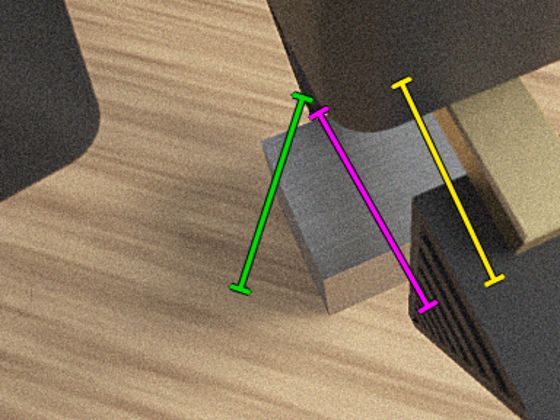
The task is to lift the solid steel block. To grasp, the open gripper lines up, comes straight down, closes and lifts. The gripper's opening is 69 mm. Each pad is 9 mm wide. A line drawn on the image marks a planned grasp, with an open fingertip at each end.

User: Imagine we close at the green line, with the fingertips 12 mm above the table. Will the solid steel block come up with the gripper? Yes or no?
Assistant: No
